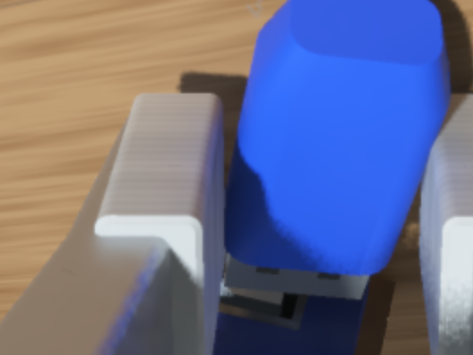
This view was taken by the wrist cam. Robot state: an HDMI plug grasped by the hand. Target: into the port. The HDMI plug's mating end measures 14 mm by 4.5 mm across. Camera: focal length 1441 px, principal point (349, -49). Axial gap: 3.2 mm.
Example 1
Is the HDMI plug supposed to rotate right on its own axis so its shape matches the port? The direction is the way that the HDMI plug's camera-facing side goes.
no

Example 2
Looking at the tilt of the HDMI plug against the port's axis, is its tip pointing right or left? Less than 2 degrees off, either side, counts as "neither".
left

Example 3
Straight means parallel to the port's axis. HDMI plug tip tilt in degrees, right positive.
-6

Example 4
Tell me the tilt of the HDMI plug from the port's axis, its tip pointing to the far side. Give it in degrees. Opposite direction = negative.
-3

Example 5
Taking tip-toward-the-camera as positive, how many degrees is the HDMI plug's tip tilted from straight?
3 degrees

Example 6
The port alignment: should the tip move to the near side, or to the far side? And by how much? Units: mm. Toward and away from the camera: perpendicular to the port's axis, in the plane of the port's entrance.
0.4 mm to the far side
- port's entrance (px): (230, 283)
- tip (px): (292, 274)
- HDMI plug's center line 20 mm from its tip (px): (325, 163)
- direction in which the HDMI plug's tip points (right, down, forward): [-0.18, 0.67, 0.72]
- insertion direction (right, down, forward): [-0.07, 0.65, 0.76]
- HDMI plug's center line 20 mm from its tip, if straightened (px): (301, 169)
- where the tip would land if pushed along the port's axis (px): (291, 289)
